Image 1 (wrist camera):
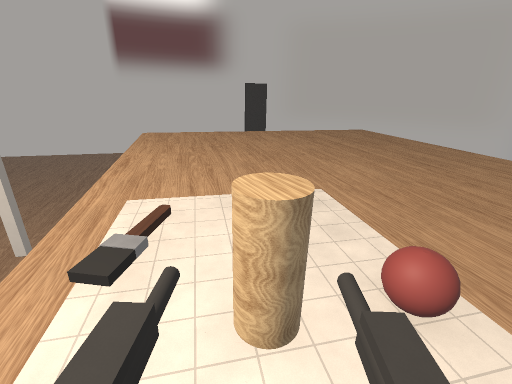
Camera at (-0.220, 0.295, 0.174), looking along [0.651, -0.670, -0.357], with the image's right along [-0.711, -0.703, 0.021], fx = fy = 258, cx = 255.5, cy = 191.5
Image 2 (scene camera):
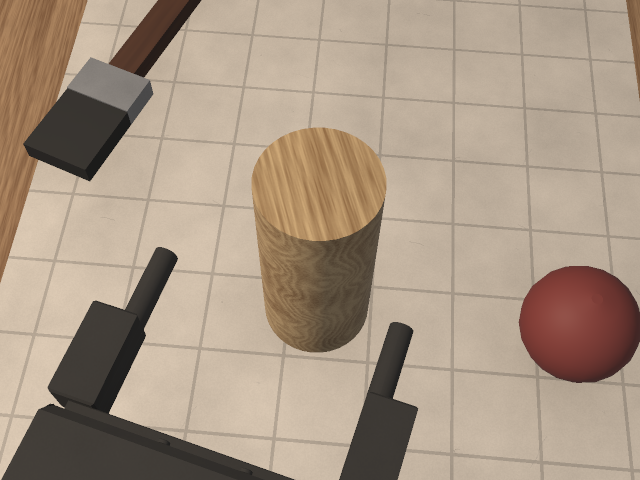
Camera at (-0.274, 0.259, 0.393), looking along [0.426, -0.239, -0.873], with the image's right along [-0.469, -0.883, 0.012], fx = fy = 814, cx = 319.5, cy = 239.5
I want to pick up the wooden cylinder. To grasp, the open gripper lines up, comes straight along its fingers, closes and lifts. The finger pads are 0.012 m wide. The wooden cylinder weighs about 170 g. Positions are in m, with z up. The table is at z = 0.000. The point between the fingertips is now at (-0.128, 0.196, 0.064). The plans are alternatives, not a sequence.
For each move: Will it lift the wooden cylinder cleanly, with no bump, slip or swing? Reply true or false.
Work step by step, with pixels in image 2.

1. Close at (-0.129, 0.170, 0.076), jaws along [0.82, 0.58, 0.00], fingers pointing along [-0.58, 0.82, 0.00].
Open fingertips: (235, 210) and (440, 302)
Their height above the table: 0.076 m
Way in: clear.
The fingers overlap it by 0.034 m from their tips.
Width at the pads: 0.054 m
Once gripped, the pads press on it head-on.
Weight: about 170 g
Center of mass: (317, 251)
The pads can hold that.
Answer: true

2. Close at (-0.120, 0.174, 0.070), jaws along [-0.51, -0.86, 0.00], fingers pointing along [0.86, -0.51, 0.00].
Open fingertips: (205, 244) and (428, 255)
Their height above the table: 0.070 m
Way in: clear.
The fingers overlap it by 0.022 m from their tips.
Width at the pads: 0.053 m
Once gripped, the pads press on it about 10° from head-on.
Weight: about 170 g
Center of mass: (317, 251)
The pads can hold that.
Answer: true
